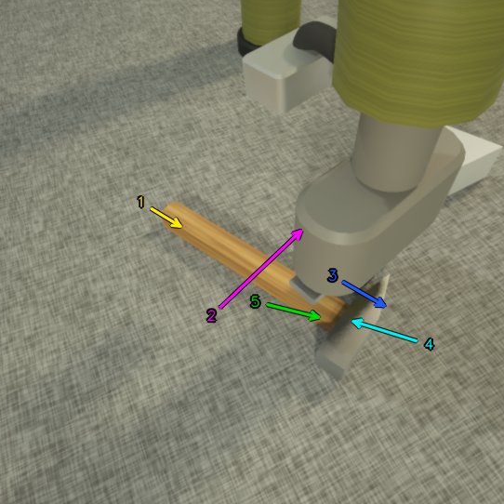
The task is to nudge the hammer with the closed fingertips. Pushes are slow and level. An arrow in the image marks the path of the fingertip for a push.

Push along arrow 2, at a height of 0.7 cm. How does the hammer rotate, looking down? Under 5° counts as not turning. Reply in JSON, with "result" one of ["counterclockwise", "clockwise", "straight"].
{"result": "clockwise"}
